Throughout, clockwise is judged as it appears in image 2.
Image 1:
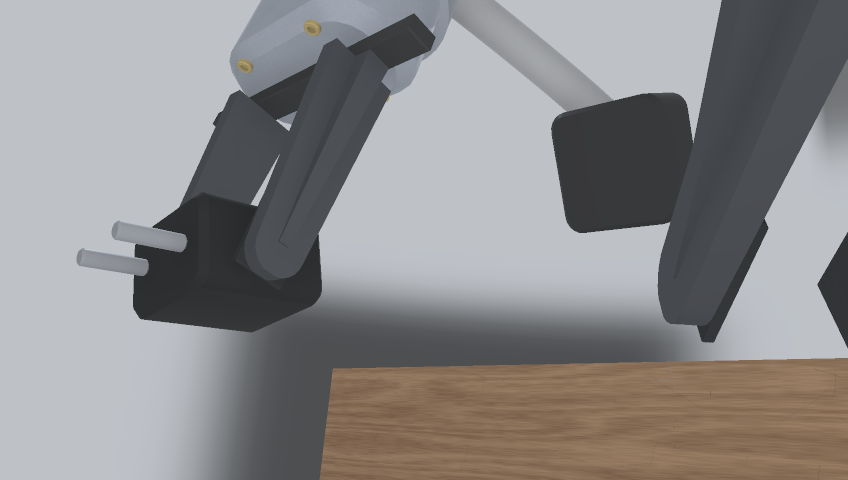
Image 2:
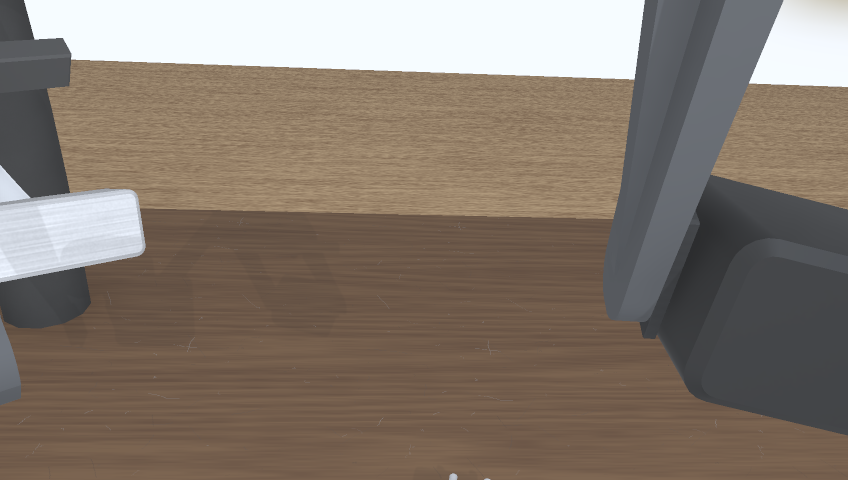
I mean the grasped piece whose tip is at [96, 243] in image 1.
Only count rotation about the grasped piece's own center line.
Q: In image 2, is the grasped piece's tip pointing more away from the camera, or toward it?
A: away
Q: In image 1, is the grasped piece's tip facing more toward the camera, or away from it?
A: toward
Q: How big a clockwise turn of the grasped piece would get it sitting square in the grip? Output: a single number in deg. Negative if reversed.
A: -10.9
